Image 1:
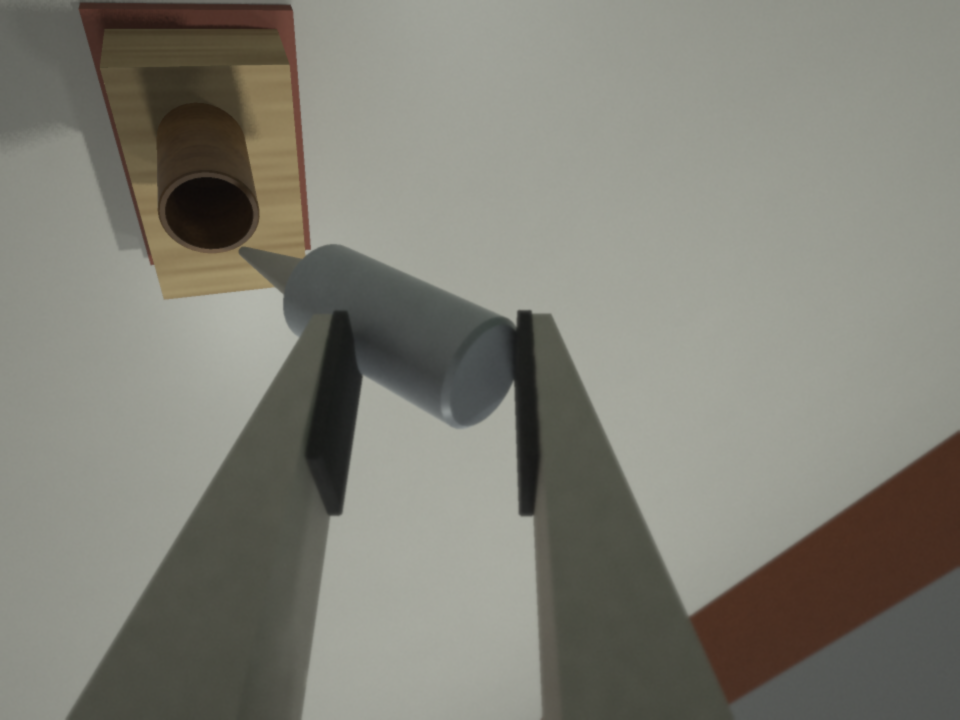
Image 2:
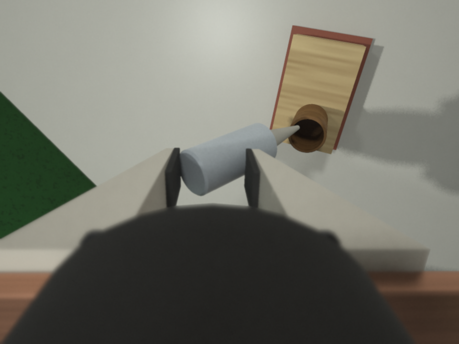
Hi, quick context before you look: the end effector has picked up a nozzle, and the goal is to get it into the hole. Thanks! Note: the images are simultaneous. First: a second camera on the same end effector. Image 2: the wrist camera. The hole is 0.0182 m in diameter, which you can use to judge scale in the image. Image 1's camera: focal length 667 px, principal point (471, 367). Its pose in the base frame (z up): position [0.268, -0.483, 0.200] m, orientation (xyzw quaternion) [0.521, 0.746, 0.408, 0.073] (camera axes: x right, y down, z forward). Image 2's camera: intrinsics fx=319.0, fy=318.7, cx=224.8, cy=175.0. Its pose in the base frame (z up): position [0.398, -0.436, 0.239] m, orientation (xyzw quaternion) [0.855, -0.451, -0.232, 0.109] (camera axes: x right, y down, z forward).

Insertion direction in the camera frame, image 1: [-0.32, -0.69, 0.66]
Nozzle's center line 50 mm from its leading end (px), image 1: (401, 332)
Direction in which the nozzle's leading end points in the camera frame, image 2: [0.75, -0.36, 0.56]

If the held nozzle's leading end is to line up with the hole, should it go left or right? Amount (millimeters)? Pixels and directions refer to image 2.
Right, 5.8 mm

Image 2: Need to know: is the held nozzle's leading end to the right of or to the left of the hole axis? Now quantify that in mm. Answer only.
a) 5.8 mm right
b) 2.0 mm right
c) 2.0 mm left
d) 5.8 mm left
d
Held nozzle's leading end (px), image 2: (297, 127)
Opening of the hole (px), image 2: (306, 135)
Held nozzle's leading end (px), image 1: (243, 251)
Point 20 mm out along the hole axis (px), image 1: (216, 268)
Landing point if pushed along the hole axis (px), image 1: (240, 232)

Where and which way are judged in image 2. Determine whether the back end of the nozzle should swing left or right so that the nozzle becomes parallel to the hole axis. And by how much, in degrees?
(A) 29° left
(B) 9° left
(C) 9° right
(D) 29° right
D

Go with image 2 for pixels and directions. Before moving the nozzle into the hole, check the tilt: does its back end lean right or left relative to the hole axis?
Left

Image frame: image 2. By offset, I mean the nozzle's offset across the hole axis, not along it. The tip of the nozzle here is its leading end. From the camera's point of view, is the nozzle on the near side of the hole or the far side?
The near side.
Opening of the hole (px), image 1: (210, 214)
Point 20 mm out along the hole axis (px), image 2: (303, 146)

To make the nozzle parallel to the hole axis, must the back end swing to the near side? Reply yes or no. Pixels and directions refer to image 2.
Yes

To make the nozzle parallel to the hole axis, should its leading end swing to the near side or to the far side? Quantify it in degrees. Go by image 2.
Far side, 13°
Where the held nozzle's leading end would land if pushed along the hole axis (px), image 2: (299, 123)
